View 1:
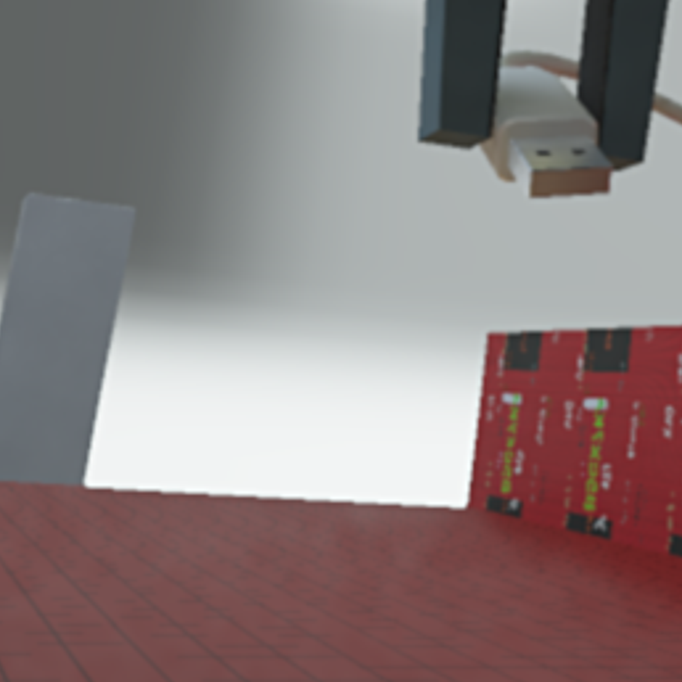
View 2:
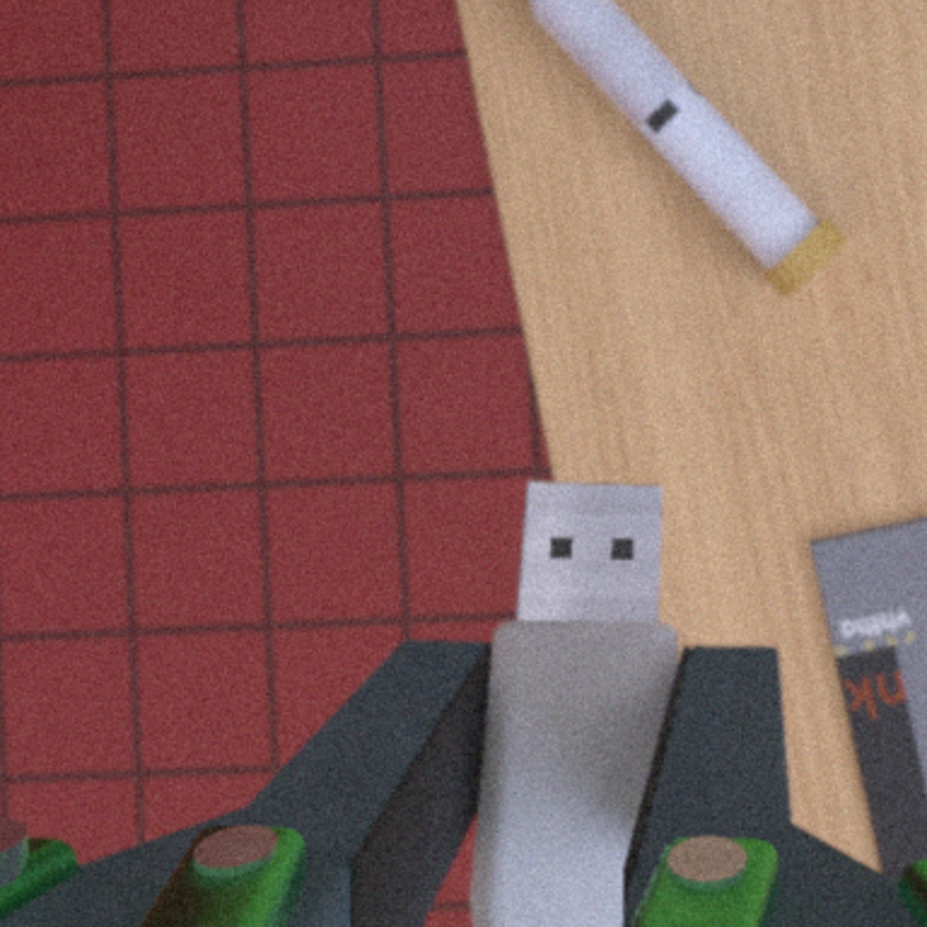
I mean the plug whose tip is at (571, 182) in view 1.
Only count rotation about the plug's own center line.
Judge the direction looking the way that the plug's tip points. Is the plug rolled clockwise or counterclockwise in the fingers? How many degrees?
clockwise, 11.3 degrees
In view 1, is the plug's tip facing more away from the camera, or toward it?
toward
